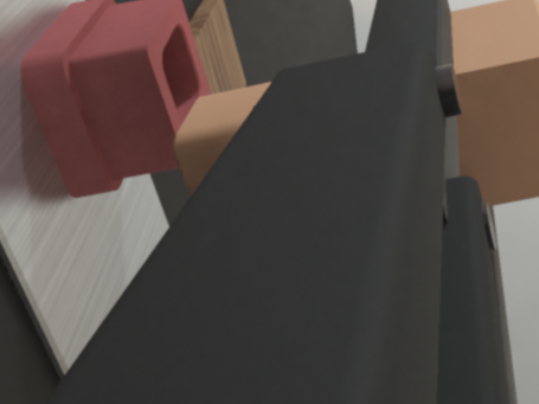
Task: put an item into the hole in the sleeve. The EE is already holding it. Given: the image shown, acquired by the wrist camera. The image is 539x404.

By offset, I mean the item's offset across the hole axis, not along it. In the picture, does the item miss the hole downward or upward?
It misses downward in the picture.
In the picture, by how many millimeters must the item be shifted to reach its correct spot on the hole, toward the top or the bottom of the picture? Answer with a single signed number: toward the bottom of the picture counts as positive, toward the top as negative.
-16 mm
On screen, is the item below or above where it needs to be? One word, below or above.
below
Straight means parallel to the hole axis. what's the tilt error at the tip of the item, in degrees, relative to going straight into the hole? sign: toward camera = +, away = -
-6°
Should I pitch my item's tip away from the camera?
No.
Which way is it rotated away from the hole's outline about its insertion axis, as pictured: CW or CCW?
CW
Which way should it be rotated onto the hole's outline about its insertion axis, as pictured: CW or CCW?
CCW
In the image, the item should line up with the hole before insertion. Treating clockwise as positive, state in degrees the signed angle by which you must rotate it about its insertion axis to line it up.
-3°
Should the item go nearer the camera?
No
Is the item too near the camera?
Yes
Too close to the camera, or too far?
Too close.
